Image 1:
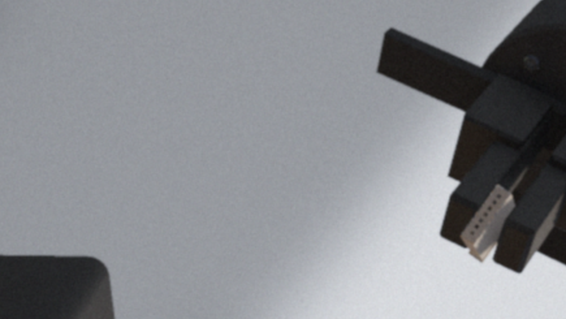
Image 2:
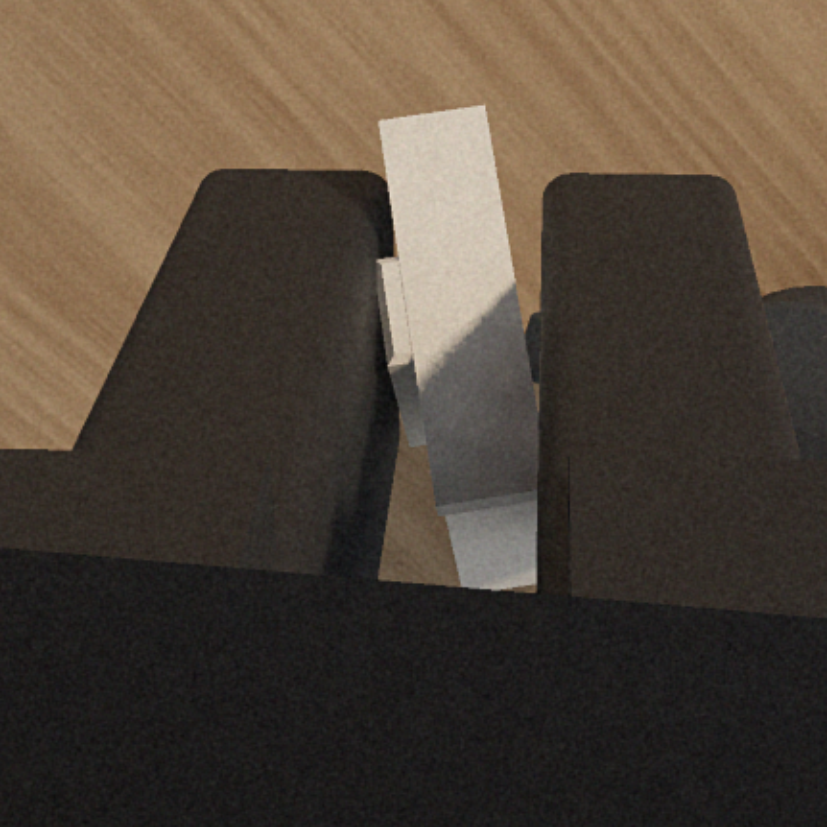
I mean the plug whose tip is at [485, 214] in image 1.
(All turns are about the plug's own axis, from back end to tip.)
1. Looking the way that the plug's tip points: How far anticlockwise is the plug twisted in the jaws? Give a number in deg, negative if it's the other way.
+10
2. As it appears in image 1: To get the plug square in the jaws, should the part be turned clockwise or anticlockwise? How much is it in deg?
Anticlockwise, 10°
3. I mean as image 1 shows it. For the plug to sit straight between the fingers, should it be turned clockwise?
No
